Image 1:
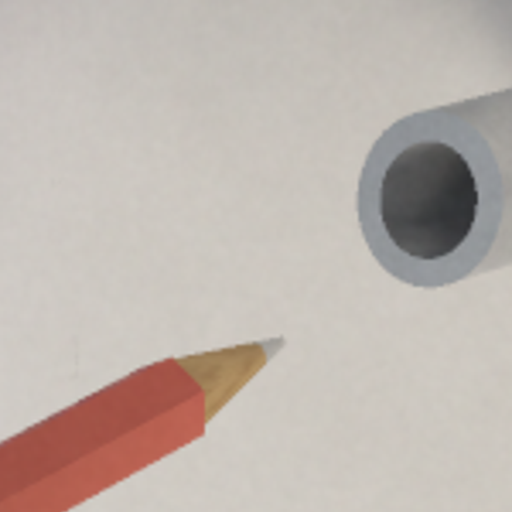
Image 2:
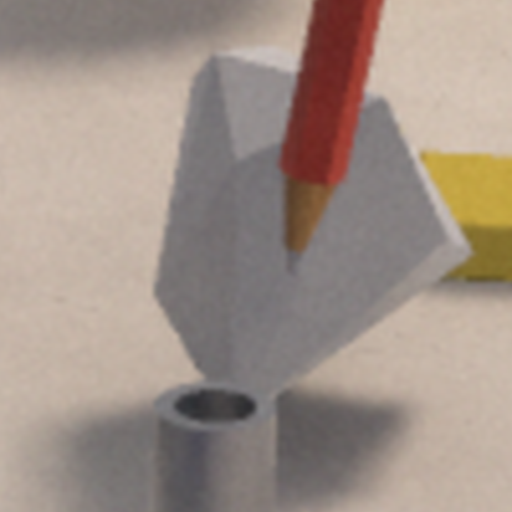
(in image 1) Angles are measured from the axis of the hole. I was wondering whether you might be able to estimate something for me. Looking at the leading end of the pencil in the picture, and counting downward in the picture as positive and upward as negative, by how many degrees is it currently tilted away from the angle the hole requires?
-9°
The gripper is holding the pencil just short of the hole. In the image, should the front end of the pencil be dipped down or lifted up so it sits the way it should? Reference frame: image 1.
down
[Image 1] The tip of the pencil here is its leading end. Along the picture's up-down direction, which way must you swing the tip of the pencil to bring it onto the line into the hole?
Downward
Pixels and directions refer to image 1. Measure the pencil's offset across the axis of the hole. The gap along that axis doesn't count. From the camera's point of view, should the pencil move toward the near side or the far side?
Toward the near side.
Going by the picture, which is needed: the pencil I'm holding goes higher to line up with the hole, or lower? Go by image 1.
higher
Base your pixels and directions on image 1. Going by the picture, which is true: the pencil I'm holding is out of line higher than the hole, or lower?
lower
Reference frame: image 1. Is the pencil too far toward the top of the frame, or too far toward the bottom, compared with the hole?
Too far toward the bottom
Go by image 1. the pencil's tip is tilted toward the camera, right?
yes
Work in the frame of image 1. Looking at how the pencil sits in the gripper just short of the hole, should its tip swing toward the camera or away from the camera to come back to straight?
Its tip should swing 3° away from the camera.
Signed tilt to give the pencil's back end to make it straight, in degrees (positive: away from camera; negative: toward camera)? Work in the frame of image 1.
-3°
